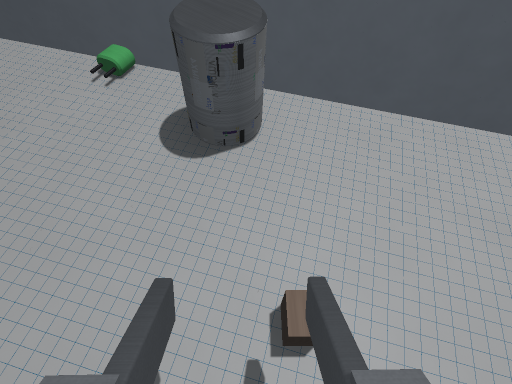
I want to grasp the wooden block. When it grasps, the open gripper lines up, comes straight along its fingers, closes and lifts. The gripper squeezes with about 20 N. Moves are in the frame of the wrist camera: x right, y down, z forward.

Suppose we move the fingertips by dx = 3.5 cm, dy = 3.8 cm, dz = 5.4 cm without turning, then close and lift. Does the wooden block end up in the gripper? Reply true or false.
true

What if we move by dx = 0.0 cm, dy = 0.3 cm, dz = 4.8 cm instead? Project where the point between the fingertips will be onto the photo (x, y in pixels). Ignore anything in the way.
(245, 274)

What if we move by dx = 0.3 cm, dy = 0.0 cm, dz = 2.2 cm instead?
(249, 282)
